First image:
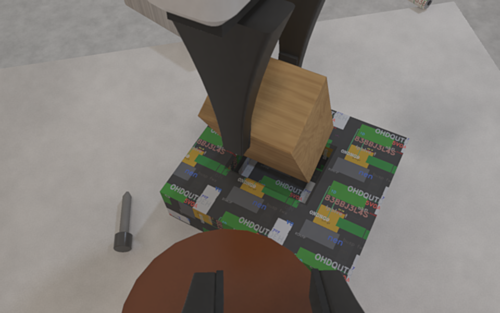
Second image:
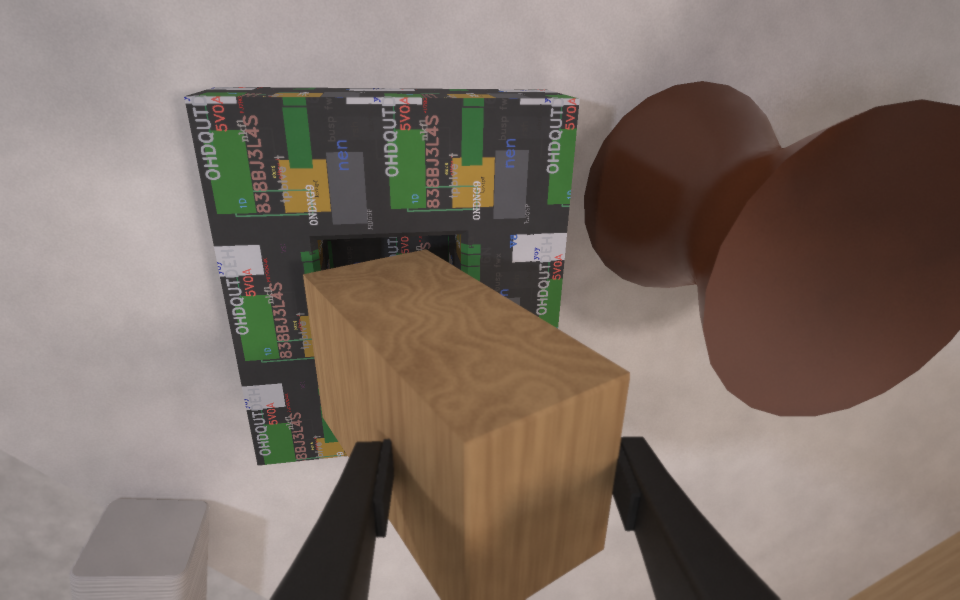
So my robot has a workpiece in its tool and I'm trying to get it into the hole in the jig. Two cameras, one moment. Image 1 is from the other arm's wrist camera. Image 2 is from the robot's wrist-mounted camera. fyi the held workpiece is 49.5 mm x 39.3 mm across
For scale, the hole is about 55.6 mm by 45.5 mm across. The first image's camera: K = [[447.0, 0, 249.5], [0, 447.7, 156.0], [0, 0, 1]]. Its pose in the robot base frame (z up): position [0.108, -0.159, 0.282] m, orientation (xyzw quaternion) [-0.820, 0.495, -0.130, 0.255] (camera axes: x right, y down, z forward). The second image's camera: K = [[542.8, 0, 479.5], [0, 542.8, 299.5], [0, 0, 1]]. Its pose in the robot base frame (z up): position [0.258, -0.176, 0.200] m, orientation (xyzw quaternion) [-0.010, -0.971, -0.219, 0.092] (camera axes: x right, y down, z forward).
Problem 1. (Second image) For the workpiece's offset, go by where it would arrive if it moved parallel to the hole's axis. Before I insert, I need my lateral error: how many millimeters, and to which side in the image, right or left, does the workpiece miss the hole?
7 mm, left
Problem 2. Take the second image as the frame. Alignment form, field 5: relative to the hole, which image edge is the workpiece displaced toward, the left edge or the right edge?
Left edge
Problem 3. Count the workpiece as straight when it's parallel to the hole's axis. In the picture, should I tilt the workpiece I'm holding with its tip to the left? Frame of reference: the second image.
No
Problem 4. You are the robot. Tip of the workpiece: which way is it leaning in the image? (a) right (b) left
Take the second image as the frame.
b
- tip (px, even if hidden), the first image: (286, 141)
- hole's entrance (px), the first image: (281, 157)
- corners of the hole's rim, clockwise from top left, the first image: (259, 118), (333, 147), (305, 202), (227, 167)
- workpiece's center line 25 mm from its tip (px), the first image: (280, 131)
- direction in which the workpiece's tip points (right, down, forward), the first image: [0.22, 0.21, 0.95]
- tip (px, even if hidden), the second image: (373, 332)
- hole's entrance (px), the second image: (395, 317)
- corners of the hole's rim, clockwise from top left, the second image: (316, 242), (462, 236), (461, 380), (333, 391)
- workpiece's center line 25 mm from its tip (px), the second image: (408, 367)
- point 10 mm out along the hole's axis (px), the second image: (396, 331)
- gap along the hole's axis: 9 mm
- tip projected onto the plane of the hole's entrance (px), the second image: (372, 319)
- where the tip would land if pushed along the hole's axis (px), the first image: (285, 149)
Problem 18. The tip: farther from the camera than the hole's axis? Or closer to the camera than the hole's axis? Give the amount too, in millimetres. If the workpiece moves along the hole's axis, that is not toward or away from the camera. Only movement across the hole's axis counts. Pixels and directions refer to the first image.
7 mm farther
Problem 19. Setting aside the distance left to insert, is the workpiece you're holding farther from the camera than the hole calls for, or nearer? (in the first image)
Farther
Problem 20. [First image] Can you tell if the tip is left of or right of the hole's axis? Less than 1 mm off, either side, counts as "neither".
right
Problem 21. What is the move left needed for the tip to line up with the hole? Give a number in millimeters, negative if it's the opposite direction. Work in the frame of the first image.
3
